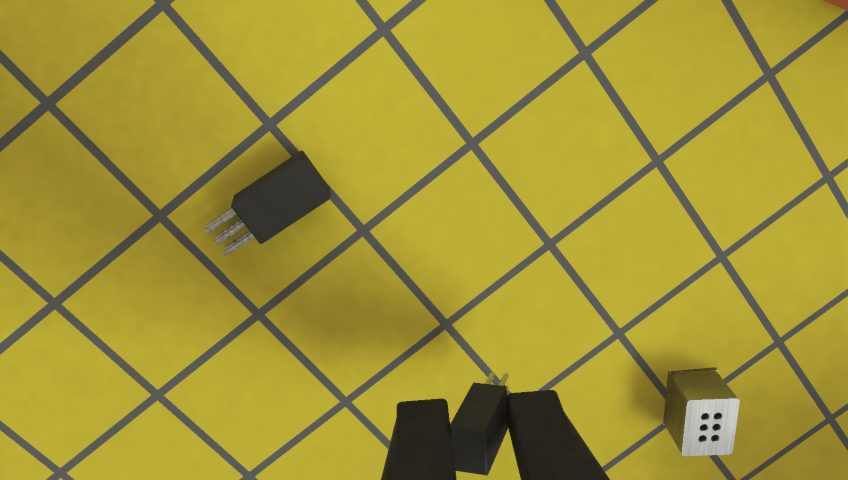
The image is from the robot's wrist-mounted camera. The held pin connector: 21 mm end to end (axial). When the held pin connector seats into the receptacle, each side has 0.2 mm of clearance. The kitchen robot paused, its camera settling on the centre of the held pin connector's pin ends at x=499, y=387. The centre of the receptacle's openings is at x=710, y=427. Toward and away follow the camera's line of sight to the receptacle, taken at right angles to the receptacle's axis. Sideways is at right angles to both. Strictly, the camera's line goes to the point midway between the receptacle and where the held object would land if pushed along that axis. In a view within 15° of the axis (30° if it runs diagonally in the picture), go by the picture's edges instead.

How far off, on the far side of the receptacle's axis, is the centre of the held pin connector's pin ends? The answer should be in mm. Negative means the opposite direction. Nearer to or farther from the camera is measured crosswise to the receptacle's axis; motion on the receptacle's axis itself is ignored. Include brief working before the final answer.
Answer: Tip at x=499, y=387, receptacle at x=710, y=427
Gap along the axis ≈ 3.8 mm
Pushed straight in, it lands at x=497, y=376
Its miss has a component of 132.0 px nearer to the camera
Scale that way ≈ 4.4 px/mm
Offset = 132.0 / 4.4 = 30.0 mm
Answer: -30.0
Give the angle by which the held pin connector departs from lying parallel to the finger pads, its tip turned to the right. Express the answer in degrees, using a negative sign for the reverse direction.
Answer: 21
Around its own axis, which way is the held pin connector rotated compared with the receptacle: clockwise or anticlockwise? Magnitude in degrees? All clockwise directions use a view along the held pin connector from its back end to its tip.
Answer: 3° anticlockwise
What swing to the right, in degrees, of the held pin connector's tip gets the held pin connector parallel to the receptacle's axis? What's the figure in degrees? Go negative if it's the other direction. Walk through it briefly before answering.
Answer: Tip at x=499, y=387
20 mm back along its center line: x=470, y=447
If it were straight, that would be at x=515, y=449
The difference has a component of 39.8 px to the left
At about 6.05 px/mm, that's 39.8 / 6.05 = 6.6 mm
Its back end leans asin(6.6 / 20) = 19° that way, so its tip points to the right
Answer: -19
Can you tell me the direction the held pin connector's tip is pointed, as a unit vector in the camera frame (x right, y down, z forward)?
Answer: [0.33, -0.34, 0.88]
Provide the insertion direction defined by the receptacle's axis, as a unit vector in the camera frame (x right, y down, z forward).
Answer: [-0.03, -0.34, 0.94]
